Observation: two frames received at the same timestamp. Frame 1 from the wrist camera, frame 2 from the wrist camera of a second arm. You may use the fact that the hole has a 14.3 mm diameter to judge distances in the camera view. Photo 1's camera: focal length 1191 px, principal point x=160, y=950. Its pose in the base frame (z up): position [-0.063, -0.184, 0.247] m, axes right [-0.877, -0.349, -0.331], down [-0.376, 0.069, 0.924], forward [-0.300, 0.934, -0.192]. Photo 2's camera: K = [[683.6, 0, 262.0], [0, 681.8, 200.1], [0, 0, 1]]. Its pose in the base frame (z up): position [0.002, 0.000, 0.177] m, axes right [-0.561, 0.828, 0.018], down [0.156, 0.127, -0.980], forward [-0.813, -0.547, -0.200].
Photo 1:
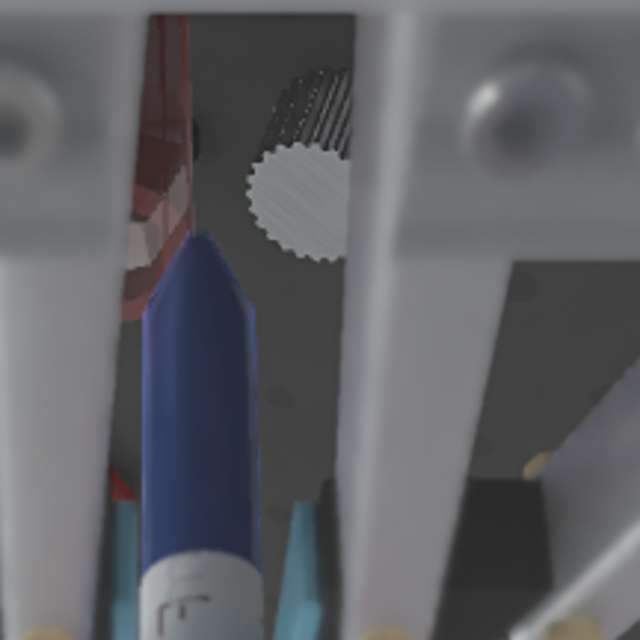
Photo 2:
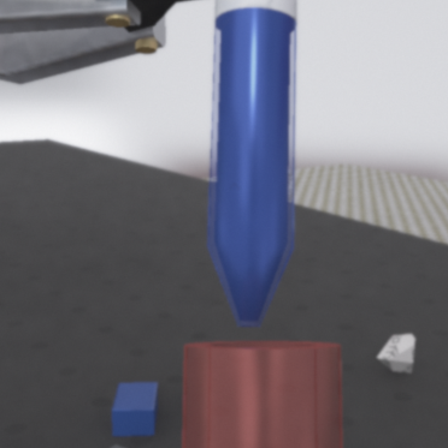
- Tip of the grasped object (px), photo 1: x=198, y=239
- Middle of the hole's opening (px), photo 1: x=111, y=256
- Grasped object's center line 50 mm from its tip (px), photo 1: x=202, y=603
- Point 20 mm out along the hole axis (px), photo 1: x=110, y=386
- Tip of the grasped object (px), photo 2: x=248, y=326
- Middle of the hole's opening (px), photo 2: x=262, y=344
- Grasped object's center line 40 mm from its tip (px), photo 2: x=254, y=72
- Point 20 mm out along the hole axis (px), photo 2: x=262, y=198
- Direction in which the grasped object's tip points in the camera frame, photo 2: [-0.02, 0.99, -0.14]
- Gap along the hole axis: 2 mm
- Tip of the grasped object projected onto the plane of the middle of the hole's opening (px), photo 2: x=248, y=340
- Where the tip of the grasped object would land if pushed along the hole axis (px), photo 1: x=197, y=225

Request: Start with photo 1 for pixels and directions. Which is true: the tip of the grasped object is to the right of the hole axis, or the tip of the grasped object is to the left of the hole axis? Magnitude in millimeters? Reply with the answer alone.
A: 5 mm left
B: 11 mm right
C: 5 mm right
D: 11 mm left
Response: B

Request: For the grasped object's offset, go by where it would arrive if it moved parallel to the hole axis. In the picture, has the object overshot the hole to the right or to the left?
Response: It has overshot to the right.

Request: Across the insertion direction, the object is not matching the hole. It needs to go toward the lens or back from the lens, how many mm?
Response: Back from the lens, 4 mm.

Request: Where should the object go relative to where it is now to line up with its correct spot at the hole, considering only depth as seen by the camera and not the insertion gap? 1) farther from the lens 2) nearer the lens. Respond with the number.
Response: 1

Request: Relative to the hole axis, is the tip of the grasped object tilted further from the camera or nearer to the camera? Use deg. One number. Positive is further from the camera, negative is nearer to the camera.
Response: -1

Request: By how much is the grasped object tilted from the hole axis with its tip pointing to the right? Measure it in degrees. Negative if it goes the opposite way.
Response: +1

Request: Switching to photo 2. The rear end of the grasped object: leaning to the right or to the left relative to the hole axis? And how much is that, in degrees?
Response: Right, 1 deg
